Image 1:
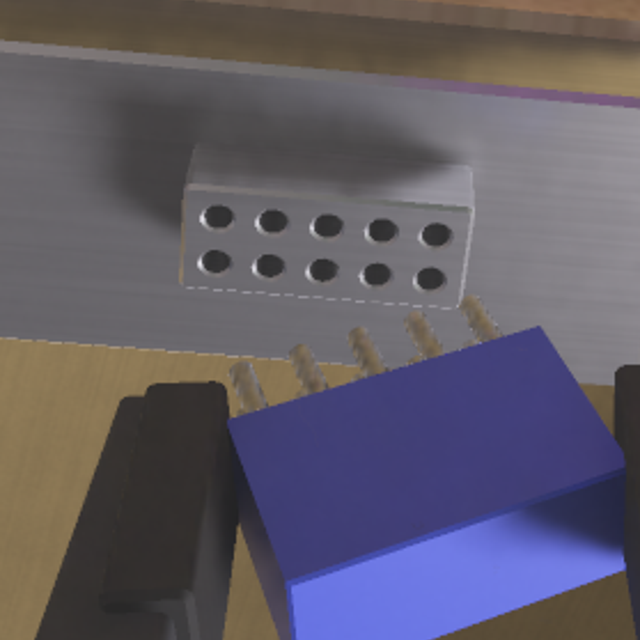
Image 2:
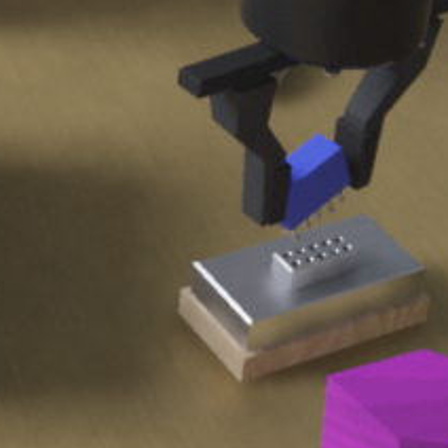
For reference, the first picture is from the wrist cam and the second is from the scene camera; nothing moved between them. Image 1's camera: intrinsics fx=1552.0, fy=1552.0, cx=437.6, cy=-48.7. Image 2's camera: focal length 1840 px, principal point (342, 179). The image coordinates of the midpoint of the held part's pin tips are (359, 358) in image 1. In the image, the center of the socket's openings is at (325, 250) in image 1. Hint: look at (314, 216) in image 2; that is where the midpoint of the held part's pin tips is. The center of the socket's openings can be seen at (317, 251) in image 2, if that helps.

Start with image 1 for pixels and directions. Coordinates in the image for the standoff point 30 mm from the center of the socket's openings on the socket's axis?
(305, 486)
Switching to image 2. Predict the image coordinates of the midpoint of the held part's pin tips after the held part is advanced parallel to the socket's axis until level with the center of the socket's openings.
(308, 255)
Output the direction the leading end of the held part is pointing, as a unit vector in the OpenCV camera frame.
[0.18, 0.70, 0.69]
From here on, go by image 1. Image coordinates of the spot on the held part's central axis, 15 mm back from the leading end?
(423, 487)
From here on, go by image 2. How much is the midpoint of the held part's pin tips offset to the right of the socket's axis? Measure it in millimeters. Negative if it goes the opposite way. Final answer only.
-2.5
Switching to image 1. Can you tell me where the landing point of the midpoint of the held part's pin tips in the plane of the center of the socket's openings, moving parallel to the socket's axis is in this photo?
(364, 249)
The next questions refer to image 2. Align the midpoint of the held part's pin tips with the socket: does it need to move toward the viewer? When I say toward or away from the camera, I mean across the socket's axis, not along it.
No
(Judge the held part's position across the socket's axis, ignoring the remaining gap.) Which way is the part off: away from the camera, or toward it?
toward
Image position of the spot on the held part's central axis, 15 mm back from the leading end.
(305, 183)
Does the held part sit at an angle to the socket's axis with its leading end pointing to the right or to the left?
Right
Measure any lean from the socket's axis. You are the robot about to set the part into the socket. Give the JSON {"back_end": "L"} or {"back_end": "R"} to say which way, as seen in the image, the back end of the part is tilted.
{"back_end": "L"}
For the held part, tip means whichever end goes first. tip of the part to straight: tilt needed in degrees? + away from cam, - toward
-13°
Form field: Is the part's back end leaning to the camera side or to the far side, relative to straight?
The back end leans 13° to the camera side.
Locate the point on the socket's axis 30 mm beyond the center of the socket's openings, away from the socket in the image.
(328, 175)
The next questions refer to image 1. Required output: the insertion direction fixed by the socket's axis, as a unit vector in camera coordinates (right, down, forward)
[-0.02, -0.43, 0.90]
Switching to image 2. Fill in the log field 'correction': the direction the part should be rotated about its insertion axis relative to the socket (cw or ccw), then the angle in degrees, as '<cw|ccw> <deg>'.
cw 8
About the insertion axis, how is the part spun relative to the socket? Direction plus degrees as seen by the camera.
CCW 8°
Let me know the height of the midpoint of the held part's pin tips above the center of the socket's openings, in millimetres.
15.5 mm
